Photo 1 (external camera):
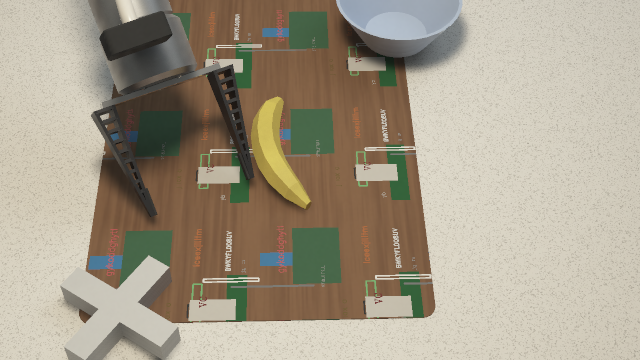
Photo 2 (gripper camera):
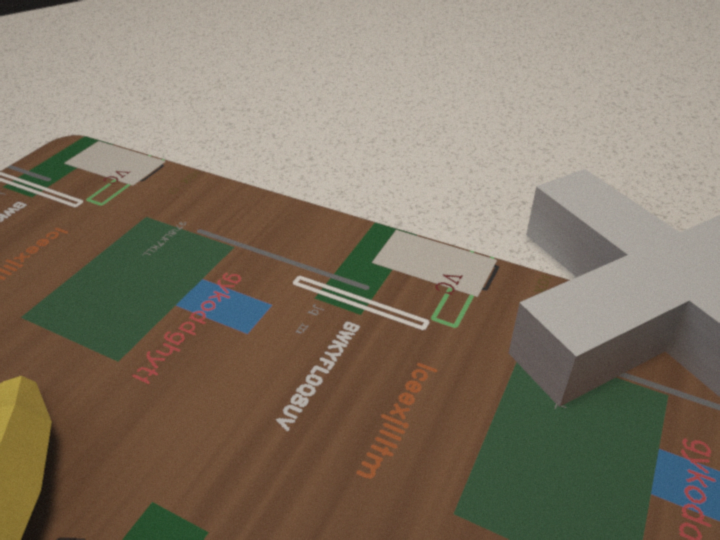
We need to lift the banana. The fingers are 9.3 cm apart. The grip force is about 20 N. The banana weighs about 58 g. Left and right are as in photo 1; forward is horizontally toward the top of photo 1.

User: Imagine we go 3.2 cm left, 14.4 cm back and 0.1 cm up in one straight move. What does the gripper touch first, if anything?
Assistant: The cross-shaped plastic part
